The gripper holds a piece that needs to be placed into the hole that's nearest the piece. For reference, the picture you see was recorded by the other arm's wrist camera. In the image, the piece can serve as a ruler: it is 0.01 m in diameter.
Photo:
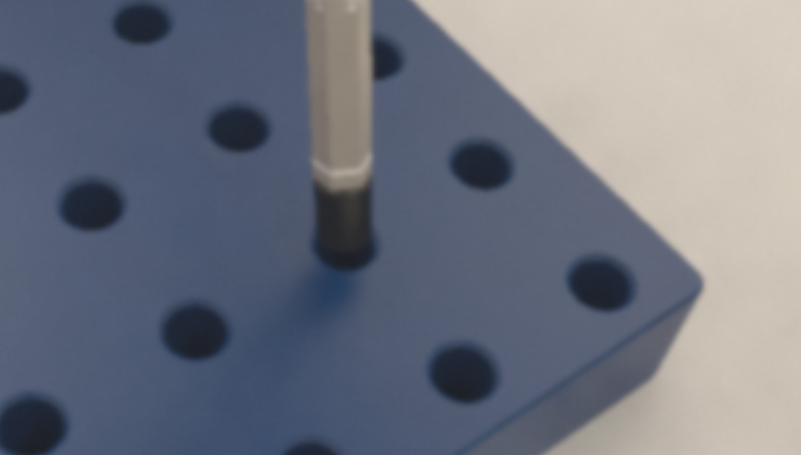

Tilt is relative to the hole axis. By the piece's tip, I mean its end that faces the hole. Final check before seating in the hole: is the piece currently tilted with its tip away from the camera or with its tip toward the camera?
It is tilted with its tip 14° toward the camera.

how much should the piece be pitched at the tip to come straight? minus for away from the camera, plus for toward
-14°

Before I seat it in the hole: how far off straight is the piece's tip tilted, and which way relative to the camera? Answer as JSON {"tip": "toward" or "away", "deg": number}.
{"tip": "toward", "deg": 14}

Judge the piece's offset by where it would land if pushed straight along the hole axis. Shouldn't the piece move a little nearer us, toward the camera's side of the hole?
No

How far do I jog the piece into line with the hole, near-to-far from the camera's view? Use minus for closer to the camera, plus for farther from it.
+4.1 mm

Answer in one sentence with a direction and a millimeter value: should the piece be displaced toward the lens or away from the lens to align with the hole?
It should be displaced 4.1 mm away from the lens.

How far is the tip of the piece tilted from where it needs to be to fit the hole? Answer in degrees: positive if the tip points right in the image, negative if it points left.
+9°

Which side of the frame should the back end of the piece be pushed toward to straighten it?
Right

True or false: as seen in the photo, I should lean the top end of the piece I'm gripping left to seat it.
False
